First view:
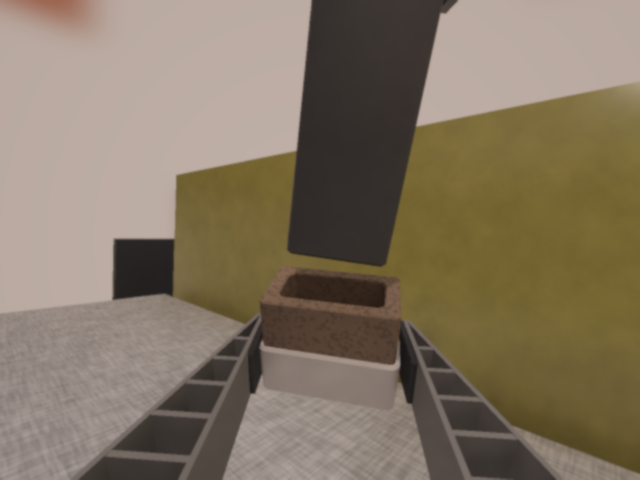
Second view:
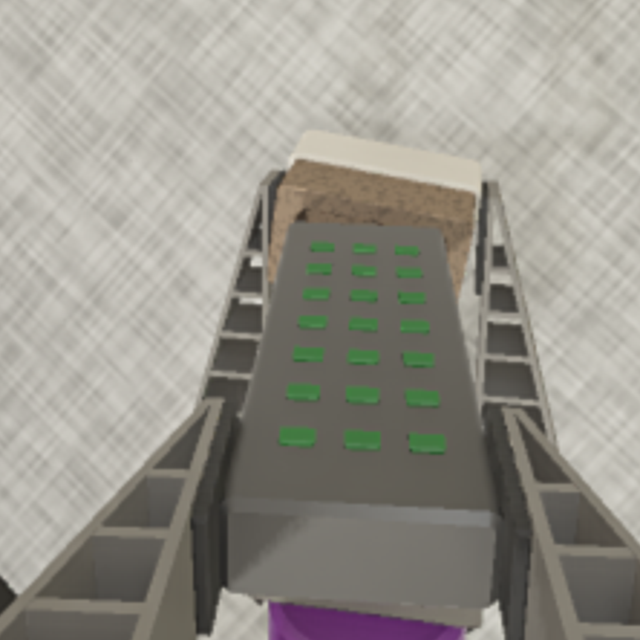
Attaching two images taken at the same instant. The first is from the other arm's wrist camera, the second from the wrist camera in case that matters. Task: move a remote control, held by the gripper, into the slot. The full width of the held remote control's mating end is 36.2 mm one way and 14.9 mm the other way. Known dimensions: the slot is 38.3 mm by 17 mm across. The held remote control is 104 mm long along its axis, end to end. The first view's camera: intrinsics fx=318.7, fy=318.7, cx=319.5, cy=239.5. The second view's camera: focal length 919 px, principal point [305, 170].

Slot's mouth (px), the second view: [366, 254]
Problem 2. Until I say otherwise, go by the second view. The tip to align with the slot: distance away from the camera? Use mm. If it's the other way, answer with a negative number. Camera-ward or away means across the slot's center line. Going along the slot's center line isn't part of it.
5.9
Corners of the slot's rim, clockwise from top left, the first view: [290, 272], [385, 282], [385, 307], [277, 295]
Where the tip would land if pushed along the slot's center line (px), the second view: [369, 232]
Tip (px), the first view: [336, 253]
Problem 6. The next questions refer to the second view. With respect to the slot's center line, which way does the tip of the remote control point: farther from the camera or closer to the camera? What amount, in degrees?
Farther, 5.6°
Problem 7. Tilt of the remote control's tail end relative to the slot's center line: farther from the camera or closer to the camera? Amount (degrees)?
Closer, 5.6°
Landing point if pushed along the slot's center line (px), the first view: [335, 280]
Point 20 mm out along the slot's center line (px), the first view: [334, 239]
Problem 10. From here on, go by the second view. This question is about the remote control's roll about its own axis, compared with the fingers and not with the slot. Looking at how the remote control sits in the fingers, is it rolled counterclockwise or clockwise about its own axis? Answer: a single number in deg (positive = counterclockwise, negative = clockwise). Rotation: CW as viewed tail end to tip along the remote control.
-1.3
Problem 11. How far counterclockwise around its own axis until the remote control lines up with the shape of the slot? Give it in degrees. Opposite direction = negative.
-7.0
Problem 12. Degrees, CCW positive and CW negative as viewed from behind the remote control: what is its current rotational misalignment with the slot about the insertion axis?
7.0°
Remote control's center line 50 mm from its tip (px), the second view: [362, 355]
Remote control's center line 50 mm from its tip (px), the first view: [358, 112]
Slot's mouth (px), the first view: [333, 288]
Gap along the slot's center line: 11.6 mm
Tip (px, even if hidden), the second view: [363, 252]
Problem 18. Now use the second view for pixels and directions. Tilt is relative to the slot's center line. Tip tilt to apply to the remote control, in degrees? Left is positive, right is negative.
-5.9°
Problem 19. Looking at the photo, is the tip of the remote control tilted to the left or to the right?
To the left.
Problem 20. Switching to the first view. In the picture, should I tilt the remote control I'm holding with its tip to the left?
No
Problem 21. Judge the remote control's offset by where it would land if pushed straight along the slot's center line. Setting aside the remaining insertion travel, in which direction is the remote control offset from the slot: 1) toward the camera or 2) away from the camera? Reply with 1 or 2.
2
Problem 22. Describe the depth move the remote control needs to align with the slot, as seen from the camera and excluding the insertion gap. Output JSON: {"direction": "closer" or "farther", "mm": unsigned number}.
{"direction": "closer", "mm": 5.9}
